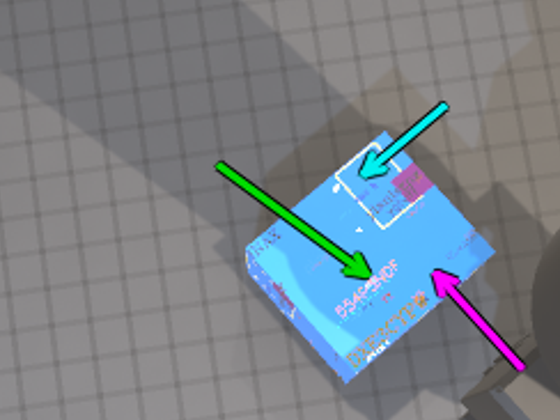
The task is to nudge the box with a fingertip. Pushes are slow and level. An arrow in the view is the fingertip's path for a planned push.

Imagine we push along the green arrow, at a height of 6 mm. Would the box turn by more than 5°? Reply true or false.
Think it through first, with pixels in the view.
The push goes from (219, 166) to (366, 274).
In the view, it goes mostly right.
The center of mass is at (364, 262). Projected to the push's height, it's at (361, 270).
The push's line passes through the center of mass.
Pushing right, through the center of mass, slides it with almost no turn.
Answer: false
